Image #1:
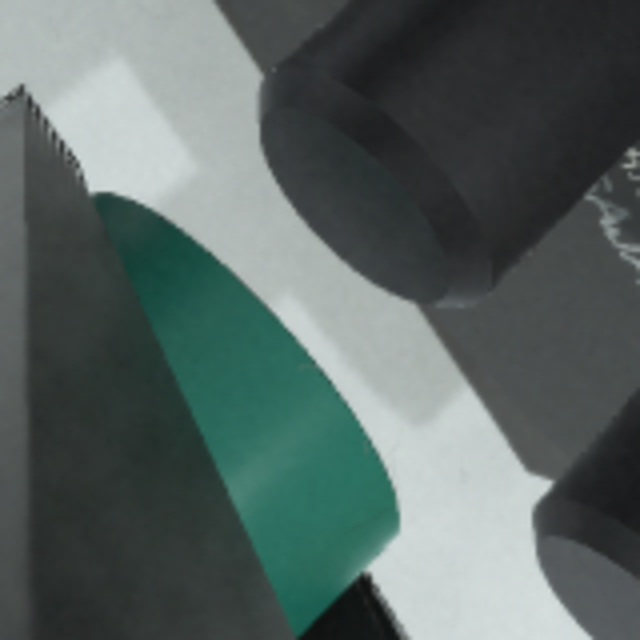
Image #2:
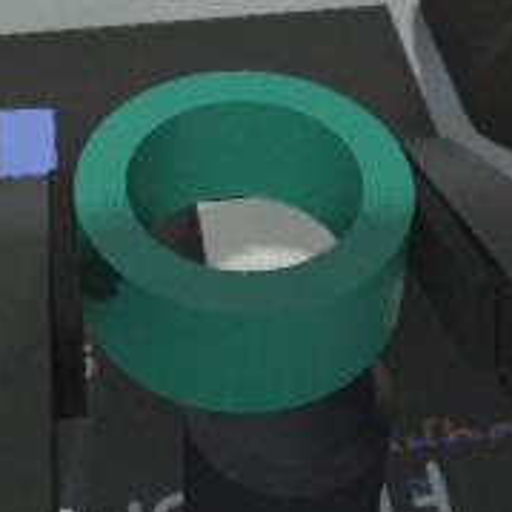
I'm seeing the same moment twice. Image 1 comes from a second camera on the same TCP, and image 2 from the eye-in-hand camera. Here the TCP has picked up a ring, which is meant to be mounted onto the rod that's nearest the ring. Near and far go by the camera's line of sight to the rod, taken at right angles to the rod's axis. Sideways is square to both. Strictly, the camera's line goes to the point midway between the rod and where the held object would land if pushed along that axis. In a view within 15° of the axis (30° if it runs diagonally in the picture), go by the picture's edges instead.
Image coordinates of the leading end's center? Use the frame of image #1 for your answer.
[235, 365]
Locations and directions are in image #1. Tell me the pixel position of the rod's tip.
[351, 207]
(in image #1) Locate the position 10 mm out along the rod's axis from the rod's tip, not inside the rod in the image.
[250, 303]
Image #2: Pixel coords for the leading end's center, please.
[240, 277]
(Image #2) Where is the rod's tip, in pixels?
[289, 385]
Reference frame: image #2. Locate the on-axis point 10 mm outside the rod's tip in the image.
[294, 321]
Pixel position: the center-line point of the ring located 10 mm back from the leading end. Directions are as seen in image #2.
[243, 202]
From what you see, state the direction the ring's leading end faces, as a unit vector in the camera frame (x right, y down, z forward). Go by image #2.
[-0.03, 0.84, 0.54]
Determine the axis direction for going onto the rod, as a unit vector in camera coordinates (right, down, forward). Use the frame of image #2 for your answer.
[-0.03, 0.82, 0.57]
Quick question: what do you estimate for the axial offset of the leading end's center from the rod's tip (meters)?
0.0120 m
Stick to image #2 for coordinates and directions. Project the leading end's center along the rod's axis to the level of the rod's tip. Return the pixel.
[237, 355]
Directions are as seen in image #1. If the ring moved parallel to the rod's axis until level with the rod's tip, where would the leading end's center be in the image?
[351, 252]
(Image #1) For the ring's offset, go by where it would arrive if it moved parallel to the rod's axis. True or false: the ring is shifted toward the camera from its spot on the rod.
False
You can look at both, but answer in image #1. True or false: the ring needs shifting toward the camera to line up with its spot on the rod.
True
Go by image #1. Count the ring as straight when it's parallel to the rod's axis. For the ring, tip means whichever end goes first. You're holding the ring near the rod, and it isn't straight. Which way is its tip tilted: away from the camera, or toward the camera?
toward
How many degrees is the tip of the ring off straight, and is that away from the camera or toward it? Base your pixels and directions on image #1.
2°, toward the camera
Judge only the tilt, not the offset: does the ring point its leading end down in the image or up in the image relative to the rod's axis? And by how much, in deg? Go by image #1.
down, 1°
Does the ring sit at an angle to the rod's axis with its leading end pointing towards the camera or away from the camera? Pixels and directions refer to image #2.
towards
